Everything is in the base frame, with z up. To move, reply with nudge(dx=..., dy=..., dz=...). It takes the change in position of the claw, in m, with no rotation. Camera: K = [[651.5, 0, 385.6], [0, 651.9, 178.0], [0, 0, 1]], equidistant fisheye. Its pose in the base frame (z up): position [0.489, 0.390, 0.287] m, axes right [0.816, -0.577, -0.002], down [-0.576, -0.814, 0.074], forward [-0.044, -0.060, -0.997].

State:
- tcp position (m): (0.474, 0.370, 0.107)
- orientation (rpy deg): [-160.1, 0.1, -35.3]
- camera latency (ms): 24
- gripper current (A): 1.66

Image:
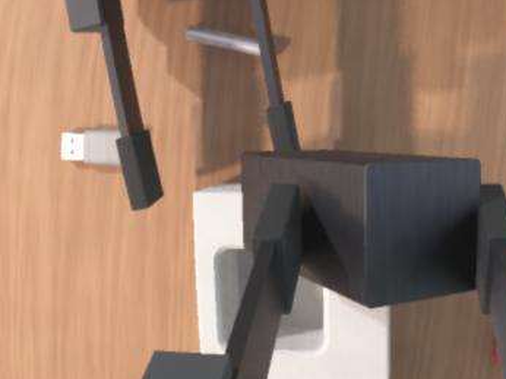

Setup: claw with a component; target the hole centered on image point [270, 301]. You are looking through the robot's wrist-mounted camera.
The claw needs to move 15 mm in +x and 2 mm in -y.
nudge(dx=0.015, dy=-0.002, dz=0.000)
